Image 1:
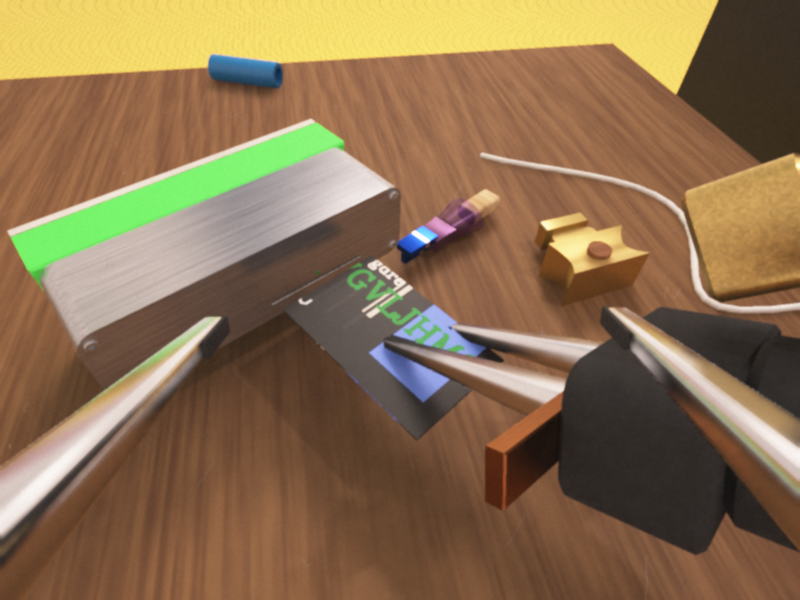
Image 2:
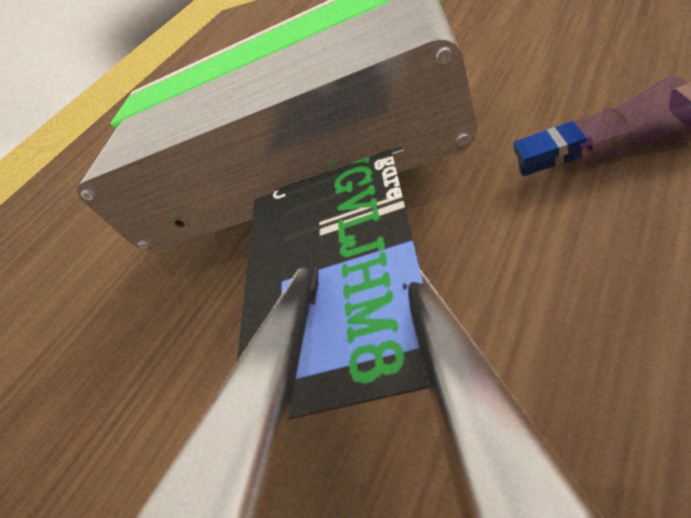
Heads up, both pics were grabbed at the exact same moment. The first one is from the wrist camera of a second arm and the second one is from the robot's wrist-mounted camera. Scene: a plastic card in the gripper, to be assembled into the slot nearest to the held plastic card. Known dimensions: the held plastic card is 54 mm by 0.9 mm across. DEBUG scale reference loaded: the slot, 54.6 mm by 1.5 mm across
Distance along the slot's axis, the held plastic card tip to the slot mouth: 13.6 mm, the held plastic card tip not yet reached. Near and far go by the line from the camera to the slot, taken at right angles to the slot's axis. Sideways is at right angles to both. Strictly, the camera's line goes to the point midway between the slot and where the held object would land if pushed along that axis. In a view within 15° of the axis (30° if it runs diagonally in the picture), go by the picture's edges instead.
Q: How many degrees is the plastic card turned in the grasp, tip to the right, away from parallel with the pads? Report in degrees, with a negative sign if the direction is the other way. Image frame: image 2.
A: -4

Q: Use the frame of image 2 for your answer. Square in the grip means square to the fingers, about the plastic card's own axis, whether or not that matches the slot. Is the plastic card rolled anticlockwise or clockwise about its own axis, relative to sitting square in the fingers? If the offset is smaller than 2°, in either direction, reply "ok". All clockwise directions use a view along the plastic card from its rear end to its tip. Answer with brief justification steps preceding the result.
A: Across its tip, its midline runs from (258, 198) to (387, 150)
Square in the fingers, that would run from (249, 180) to (390, 170)
So it's rolled about 20° anticlockwise
Final answer: Anticlockwise

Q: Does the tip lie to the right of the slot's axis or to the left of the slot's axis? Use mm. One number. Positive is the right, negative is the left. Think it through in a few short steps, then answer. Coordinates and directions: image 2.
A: Tip at (320, 175), slot at (336, 170)
Gap along the axis ≈ 13.6 mm
Pushed straight in, it lands at (321, 153)
Its miss has a component of 15.4 px to the left
Scale that way ≈ 2.56 px/mm
Offset = 15.4 / 2.56 = 6.0 mm
Final answer: -6.0

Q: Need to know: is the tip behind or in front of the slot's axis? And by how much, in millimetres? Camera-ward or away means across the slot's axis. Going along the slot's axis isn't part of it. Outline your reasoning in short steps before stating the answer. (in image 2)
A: Image 2: tip at (320, 175), slot at (336, 170)
Image 1: tip at (329, 281), slot at (318, 277)
Let g be the gap along the axis, d the offset away from image 2's camera, and s the offset to the right in image 2
s ≈ -6.0 mm
In image 2 it looks 1.9 mm out along the axis: 0.6 g + 0.8 d + 0.02 s = 1.9
In image 1 it looks -2.4 mm across the axis (down is positive): 0.79 d - 0.61 s = -2.4
Solving: g = 13.6 mm, d = -7.7 mm
Final answer: In front, 7.7 mm

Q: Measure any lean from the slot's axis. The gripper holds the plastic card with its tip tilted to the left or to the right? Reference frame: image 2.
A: The tip is tilted to the left.
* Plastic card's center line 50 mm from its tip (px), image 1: (401, 344)
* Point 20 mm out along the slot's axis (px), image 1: (342, 300)
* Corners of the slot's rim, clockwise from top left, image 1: (273, 301), (359, 254), (359, 256), (274, 303)
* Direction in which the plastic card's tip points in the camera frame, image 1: [-0.69, -0.57, 0.44]
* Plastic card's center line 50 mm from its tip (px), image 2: (325, 285)
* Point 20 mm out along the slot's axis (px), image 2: (335, 204)
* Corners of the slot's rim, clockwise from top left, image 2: (276, 189), (399, 147), (400, 150), (278, 191)
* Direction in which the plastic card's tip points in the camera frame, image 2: [-0.07, -0.76, 0.65]
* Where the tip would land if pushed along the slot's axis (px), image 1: (313, 266)
